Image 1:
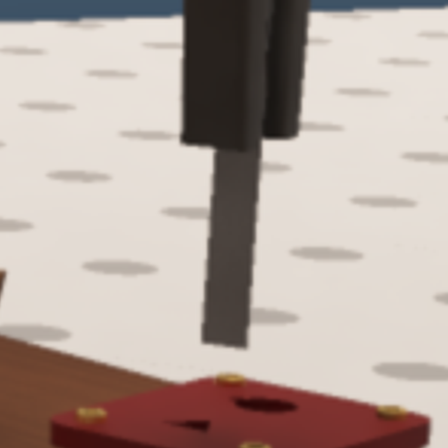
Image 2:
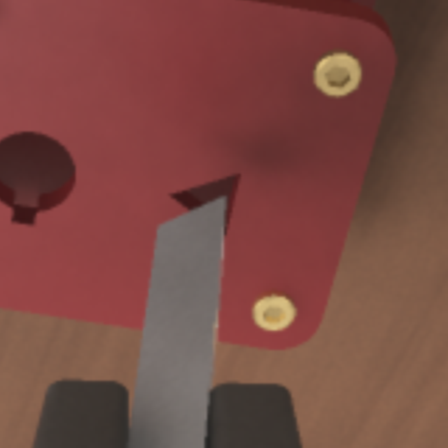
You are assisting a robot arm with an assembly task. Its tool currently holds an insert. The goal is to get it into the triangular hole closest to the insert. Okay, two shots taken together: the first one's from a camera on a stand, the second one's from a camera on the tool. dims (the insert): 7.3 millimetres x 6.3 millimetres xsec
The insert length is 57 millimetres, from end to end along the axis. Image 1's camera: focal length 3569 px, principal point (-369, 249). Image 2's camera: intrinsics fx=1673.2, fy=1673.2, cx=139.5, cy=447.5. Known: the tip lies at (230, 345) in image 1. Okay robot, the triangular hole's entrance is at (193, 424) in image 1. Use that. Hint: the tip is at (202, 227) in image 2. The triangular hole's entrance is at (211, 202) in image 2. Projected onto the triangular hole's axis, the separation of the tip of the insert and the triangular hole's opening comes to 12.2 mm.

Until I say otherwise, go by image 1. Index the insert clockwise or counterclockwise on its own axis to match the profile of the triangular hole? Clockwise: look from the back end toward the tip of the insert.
Clockwise

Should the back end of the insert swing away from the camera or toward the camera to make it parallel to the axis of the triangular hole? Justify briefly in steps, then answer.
If it were straight, the insert would be seen about 78° from end-on
It's seen about 81° from end-on
Its back end leans 81 - 78 = 3° away from the camera, so its tip points toward the camera
Answer: Toward

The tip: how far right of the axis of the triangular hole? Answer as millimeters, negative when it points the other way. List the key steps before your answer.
Tip at (230, 345), triangular hole at (193, 424)
Gap along the axis ≈ 12.2 mm
Pushed straight in, it lands at (225, 428)
Its miss has a component of 32.1 px right
Scale that way ≈ 7.04 px/mm
Offset = 32.1 / 7.04 = 4.6 mm
Answer: +4.6

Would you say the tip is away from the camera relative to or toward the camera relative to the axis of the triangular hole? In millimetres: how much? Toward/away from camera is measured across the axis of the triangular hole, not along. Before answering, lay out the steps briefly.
Image 1: tip at (230, 345), triangular hole at (193, 424)
Image 2: tip at (202, 227), triangular hole at (211, 202)
Let g be the gap along the axis, d the offset away from image 1's camera, and s the offset to the right in image 1
s ≈ 4.6 mm
In image 1 it looks 11.7 mm out along the axis: 0.97 g + 0.23 d = 11.7
In image 2 it looks -0.9 mm across the axis (right is positive): -0.93 d - 0.37 s = -0.9
Solving: g = 12.3 mm, d = -0.9 mm
Answer: Toward, 0.9 mm
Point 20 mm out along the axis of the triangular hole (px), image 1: (200, 288)
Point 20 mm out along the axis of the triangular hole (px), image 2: (213, 313)
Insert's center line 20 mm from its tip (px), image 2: (189, 353)
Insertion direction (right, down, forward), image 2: [0.02, -0.63, 0.77]
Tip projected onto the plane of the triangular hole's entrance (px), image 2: (201, 163)

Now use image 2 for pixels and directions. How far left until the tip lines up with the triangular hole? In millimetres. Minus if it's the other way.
-1.0

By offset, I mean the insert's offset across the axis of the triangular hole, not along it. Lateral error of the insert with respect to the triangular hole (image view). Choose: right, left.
Left

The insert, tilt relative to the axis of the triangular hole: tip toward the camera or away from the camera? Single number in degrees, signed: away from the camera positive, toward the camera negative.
0
